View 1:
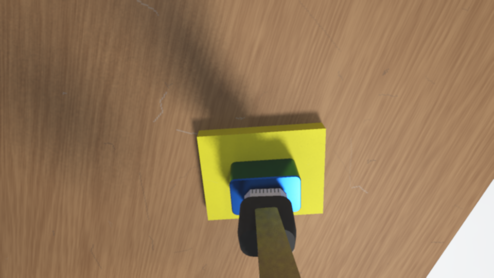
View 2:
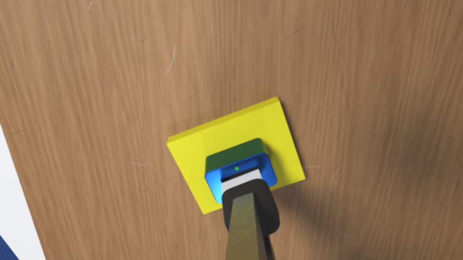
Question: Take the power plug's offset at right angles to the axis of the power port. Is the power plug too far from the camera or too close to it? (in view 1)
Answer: Too close to the camera, by 1 mm.
